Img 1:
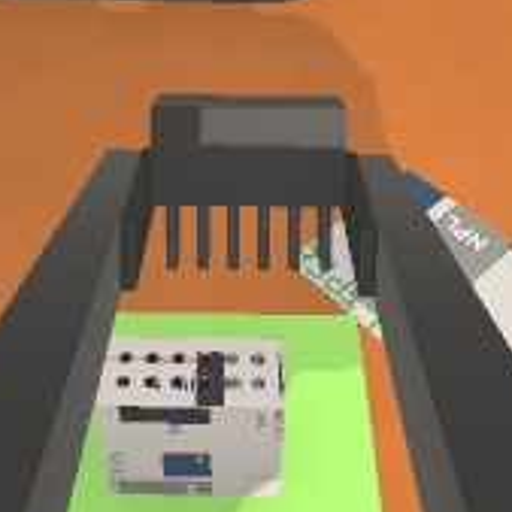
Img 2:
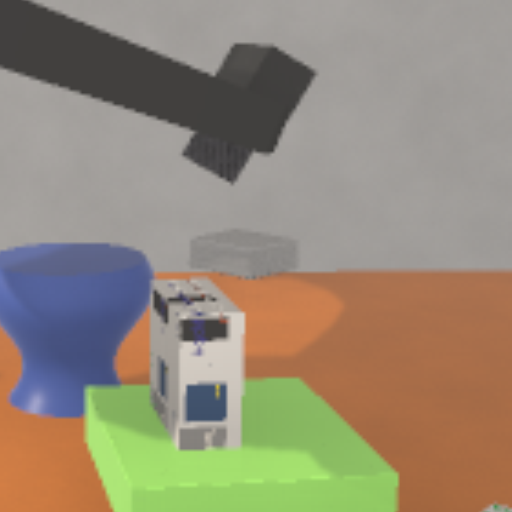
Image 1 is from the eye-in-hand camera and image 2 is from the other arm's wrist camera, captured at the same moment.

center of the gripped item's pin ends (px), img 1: (248, 263)
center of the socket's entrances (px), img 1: (191, 369)
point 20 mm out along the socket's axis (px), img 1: (188, 302)
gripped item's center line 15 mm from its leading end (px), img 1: (248, 175)
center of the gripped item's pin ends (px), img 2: (206, 169)
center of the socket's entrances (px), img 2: (195, 295)
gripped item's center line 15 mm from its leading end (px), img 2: (242, 109)
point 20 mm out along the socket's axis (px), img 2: (196, 211)
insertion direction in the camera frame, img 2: [0.03, 0.96, 0.29]
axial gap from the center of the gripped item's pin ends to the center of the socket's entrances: 31.4 mm
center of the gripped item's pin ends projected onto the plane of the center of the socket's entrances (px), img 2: (203, 305)
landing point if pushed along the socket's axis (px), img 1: (246, 372)
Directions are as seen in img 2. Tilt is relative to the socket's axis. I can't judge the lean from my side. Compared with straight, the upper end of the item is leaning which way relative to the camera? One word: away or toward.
away
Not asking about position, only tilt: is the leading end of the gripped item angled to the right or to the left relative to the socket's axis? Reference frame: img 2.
left
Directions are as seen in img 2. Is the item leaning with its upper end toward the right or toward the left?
Its upper end is leaning toward the right.
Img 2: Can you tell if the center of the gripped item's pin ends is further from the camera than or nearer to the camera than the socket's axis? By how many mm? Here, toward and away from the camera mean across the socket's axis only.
nearer, 10.2 mm
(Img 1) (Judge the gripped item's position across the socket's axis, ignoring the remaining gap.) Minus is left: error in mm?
10.3 mm
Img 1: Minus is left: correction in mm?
-10.3 mm
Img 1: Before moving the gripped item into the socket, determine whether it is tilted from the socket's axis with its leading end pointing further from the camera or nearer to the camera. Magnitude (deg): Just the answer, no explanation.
nearer, 31 degrees
